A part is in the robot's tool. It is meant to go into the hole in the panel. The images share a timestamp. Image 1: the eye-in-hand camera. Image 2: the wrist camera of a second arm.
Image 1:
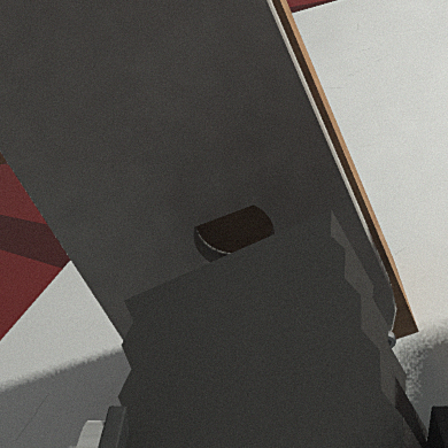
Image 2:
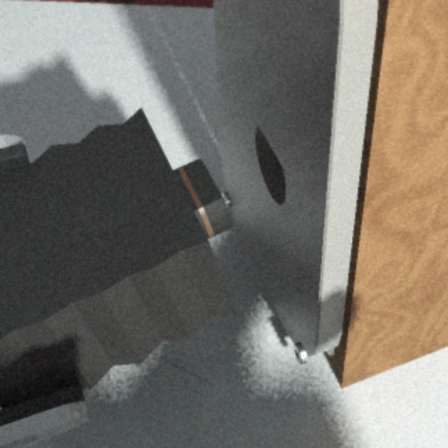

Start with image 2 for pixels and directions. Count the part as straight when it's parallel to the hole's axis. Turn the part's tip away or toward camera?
away
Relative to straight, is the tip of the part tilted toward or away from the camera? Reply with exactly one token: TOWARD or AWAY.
TOWARD
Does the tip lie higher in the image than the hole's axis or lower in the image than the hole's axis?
lower
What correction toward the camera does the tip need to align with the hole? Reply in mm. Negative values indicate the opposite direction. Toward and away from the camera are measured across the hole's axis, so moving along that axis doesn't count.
-2.0
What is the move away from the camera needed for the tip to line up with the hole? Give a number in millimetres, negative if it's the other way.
+2.0
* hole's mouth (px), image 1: (234, 235)
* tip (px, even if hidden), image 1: (248, 267)
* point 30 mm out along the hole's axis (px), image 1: (230, 348)
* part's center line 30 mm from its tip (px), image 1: (273, 427)
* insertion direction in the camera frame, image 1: [-0.01, -0.38, 0.92]
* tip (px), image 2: (217, 191)
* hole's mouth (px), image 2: (270, 164)
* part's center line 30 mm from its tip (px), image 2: (59, 265)
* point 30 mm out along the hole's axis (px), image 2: (113, 208)
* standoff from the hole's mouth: 11.6 mm
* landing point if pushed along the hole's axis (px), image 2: (275, 175)
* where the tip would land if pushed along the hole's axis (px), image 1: (248, 230)
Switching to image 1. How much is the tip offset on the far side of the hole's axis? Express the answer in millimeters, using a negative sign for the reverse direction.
-1.1
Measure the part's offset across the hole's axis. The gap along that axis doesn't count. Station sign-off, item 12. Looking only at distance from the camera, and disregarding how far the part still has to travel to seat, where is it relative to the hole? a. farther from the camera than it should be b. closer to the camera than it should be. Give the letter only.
b
